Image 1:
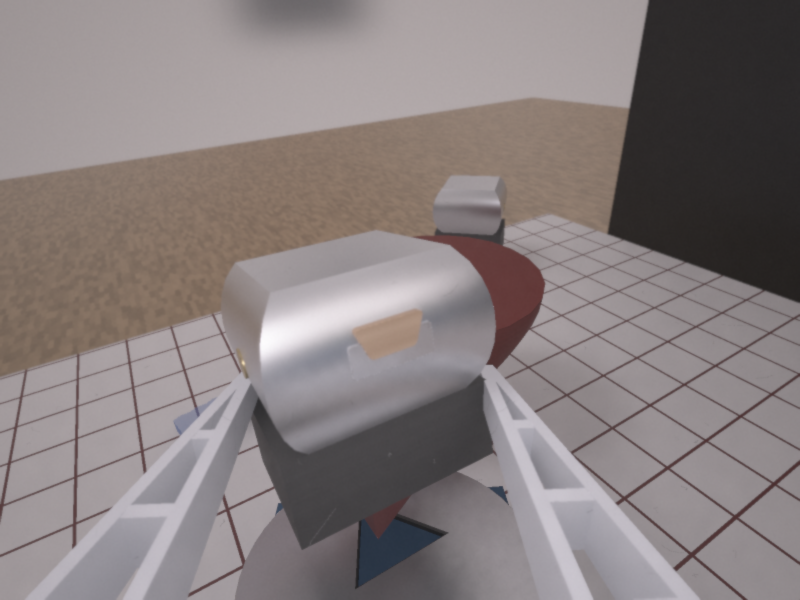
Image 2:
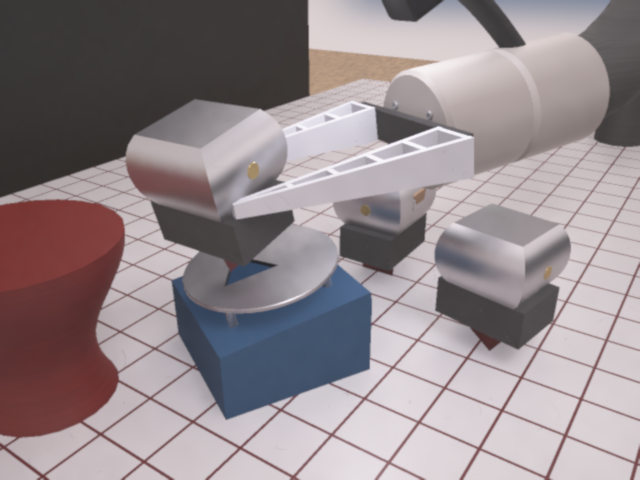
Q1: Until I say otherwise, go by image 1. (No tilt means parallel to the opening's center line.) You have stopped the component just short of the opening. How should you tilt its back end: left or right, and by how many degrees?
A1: Right, 4°
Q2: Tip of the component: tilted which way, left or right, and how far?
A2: 4° to the right
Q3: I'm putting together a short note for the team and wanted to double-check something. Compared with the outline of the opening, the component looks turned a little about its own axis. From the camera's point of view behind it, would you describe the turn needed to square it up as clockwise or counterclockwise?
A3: Clockwise
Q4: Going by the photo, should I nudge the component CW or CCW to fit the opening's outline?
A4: Nudge it 27° CW.
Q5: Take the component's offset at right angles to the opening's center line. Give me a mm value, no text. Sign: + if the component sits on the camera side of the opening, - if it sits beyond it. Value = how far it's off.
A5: -3.7
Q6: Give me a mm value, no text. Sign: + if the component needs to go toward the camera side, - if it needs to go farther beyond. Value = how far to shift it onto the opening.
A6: 3.7
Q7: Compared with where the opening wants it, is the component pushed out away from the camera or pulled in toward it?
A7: Pushed out
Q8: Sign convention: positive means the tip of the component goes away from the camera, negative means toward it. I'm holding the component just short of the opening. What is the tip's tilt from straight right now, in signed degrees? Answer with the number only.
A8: -4
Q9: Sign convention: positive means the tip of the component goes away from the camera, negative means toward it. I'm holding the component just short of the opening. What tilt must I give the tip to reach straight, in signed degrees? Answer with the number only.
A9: 4
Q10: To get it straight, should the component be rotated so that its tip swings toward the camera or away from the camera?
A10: Away from the camera
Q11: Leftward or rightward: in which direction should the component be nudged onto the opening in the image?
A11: Rightward
